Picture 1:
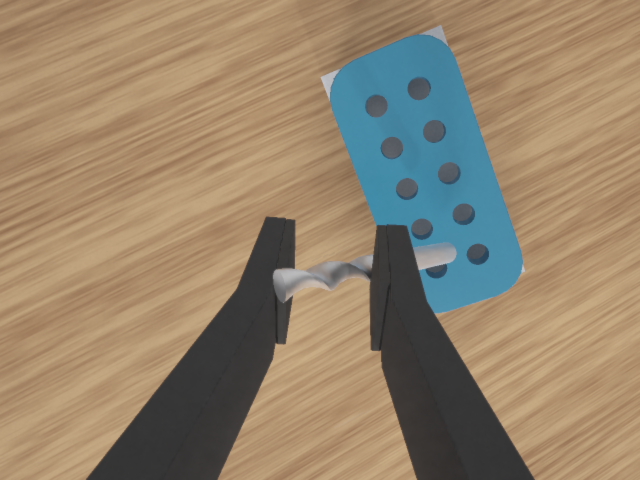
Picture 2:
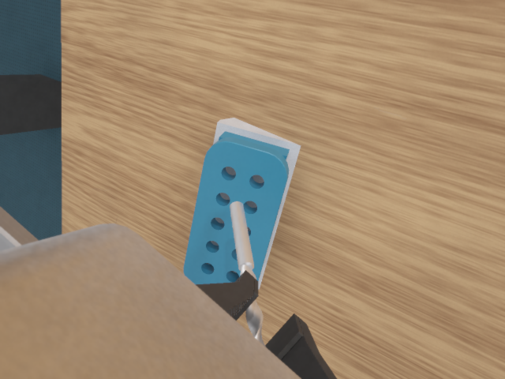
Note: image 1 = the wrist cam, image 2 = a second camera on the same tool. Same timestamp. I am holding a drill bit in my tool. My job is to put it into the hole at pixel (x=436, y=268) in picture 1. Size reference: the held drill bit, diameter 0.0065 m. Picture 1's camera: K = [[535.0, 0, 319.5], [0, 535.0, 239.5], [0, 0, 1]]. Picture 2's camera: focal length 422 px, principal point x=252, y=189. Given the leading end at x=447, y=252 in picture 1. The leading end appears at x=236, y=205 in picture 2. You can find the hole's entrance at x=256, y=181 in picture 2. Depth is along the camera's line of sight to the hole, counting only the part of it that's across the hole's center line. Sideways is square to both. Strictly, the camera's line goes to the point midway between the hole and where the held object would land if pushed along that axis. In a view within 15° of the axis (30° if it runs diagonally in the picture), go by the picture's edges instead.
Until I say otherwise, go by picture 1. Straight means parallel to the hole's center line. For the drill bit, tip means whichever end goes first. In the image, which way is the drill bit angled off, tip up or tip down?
Tip down

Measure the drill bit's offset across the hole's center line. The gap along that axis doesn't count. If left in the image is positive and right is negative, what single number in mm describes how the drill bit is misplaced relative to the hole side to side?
-1.9 mm

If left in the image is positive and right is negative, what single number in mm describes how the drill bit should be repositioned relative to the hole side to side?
+1.9 mm

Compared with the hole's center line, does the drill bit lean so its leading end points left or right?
Right

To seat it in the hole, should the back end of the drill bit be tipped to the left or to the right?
right

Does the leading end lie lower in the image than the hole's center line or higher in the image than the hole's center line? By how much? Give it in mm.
9.4 mm higher
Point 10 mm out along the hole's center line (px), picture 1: x=438, y=276
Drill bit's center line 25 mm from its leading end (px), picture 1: x=410, y=259
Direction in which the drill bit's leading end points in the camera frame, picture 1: [0.59, -0.06, 0.81]
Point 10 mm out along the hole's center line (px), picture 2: x=252, y=189
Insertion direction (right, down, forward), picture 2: [0.20, -0.37, 0.91]
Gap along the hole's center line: 15.1 mm
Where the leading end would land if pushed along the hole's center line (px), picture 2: x=243, y=193
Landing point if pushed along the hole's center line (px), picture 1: x=443, y=241
